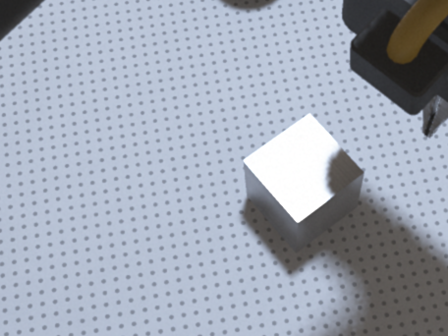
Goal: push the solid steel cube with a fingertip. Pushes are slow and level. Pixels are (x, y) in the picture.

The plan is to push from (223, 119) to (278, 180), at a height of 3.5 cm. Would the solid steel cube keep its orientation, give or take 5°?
No
